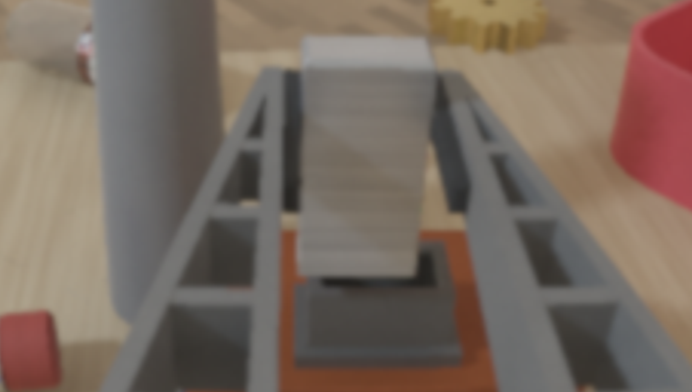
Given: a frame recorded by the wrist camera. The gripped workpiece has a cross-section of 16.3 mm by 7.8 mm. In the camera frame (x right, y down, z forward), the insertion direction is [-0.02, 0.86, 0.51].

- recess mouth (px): (379, 267)
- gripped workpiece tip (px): (354, 262)
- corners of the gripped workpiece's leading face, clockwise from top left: (300, 246), (405, 247), (410, 277), (301, 277)
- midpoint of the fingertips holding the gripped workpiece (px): (361, 82)
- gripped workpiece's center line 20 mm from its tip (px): (362, 142)
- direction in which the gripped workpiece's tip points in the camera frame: [-0.02, 0.86, 0.51]
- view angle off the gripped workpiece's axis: 51°
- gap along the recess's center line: 5 mm
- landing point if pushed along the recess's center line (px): (352, 289)
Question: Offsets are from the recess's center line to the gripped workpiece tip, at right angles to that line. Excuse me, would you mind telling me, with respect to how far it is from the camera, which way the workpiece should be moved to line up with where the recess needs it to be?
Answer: Farther from the camera
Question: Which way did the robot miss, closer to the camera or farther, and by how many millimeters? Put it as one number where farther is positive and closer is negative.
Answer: -6 mm
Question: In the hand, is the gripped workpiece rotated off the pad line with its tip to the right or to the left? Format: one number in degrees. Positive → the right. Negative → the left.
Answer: 0
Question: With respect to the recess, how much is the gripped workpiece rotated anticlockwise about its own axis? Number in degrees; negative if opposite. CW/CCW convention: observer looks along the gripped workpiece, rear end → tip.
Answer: 0
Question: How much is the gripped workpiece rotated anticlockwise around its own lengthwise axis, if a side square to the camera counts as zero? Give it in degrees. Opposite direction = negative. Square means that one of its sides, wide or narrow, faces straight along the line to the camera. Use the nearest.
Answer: 6
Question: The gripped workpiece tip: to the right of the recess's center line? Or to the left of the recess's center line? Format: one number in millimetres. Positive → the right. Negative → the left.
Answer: -4
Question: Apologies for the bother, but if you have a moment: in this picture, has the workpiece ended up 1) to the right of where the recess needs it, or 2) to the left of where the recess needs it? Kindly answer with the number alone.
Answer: 2
